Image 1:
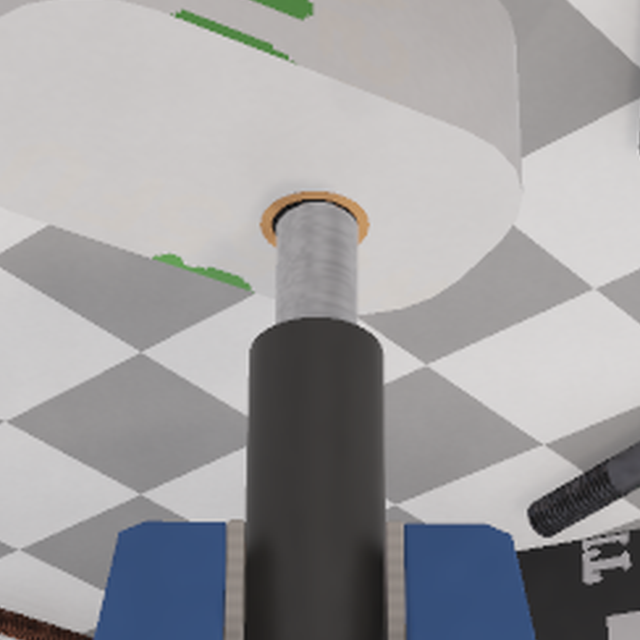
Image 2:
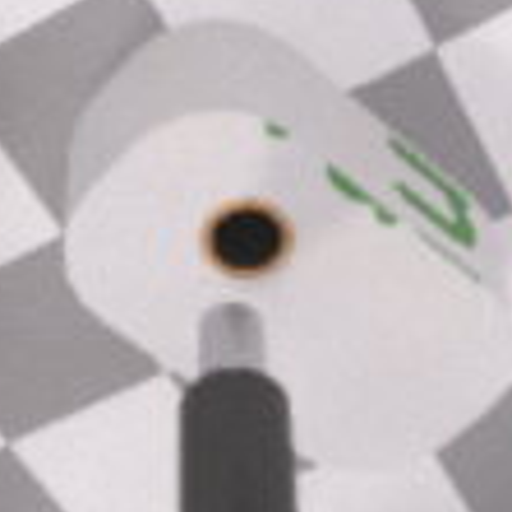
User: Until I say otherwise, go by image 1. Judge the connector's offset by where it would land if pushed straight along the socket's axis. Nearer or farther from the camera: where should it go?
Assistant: farther
